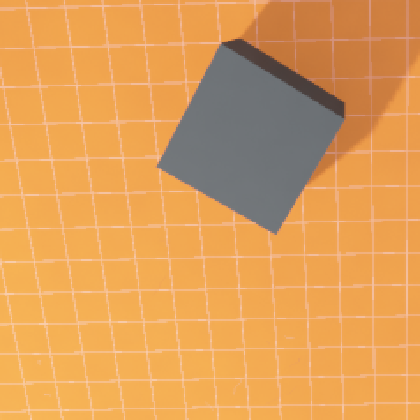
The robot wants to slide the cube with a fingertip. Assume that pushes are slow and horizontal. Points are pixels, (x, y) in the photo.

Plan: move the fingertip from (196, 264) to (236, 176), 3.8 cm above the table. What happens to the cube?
It slides along with almost no turn.
